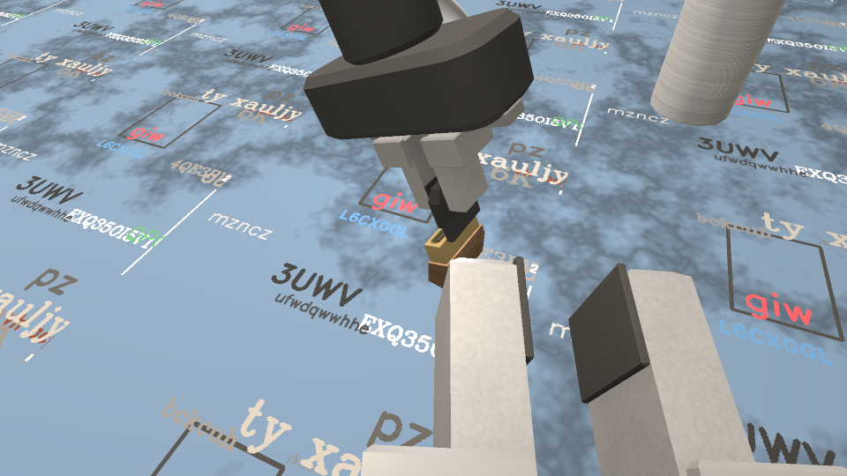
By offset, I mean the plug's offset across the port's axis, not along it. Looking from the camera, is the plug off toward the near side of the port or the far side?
Near side

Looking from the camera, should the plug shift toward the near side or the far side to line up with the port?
Far side

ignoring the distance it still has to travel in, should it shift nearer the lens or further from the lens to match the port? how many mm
further from the lens, 11.8 mm

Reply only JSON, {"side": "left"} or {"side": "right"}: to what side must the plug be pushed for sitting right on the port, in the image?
{"side": "left"}

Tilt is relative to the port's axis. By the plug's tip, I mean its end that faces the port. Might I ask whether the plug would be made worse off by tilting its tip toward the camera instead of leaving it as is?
No
